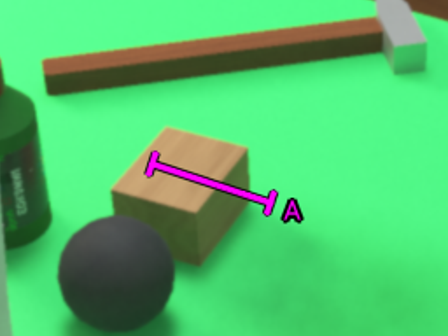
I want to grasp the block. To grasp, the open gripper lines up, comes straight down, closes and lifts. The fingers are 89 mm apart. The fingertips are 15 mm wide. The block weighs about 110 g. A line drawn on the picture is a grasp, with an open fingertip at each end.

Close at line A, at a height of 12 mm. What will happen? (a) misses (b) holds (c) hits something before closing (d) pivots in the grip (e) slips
b
